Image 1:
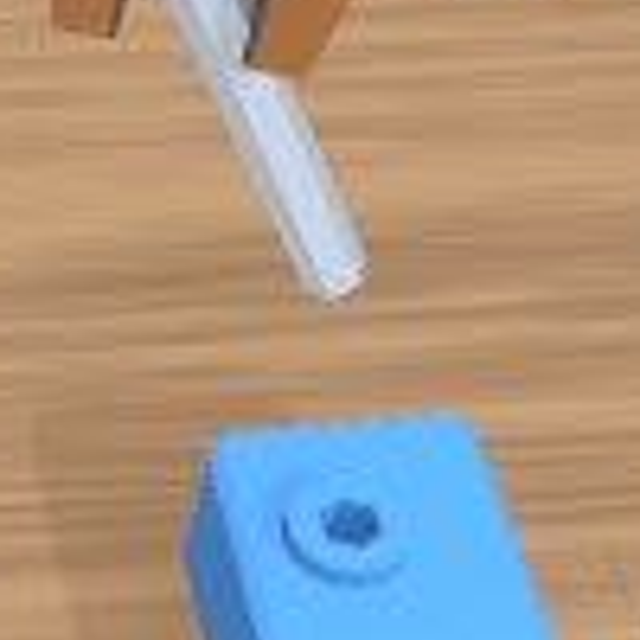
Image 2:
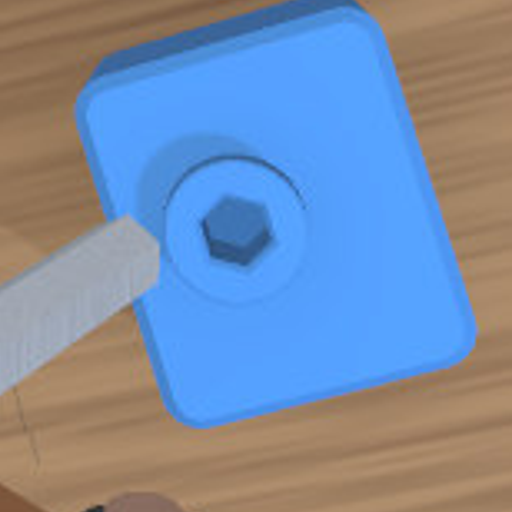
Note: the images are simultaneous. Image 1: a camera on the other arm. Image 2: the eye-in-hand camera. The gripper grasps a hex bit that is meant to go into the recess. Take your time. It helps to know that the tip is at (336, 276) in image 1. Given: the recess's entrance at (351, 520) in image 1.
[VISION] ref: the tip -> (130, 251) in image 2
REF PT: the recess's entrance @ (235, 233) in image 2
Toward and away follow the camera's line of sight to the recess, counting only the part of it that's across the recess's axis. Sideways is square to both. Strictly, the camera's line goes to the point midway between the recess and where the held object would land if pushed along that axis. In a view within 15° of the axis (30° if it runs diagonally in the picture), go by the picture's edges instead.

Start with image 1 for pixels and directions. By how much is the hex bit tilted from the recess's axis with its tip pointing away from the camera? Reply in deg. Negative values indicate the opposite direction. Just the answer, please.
13

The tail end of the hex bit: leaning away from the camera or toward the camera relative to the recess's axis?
toward

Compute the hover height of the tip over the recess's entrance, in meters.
0.0382

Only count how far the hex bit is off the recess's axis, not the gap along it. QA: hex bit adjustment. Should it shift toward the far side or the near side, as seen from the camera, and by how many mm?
Near side, 5.4 mm

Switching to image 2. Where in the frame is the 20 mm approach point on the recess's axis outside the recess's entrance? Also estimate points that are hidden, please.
(237, 278)

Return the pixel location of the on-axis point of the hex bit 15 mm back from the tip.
(45, 307)

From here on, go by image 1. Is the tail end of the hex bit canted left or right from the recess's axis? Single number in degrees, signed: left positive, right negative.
26

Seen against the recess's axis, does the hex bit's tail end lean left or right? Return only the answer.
left

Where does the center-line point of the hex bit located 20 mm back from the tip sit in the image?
(289, 173)

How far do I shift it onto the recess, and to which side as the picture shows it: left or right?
11.9 mm to the right

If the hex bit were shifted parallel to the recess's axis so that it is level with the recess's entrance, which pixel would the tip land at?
(279, 469)

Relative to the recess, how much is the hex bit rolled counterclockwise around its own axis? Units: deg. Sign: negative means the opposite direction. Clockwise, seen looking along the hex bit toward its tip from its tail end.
-21

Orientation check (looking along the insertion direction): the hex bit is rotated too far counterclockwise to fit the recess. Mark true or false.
False

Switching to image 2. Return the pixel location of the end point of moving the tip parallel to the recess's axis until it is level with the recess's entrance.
(149, 171)
